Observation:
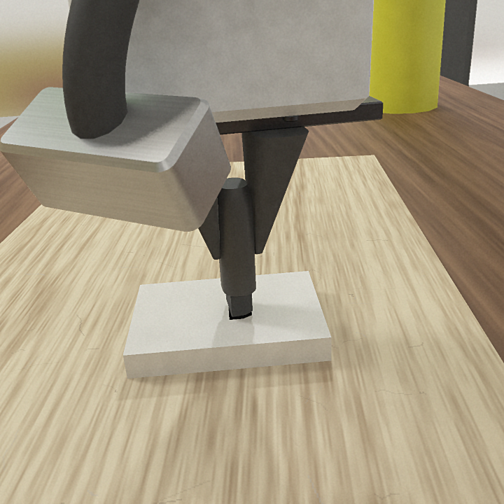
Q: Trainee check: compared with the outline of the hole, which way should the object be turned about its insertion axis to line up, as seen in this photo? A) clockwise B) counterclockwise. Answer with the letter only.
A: A
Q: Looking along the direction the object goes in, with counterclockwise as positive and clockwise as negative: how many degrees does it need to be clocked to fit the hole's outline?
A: -8°
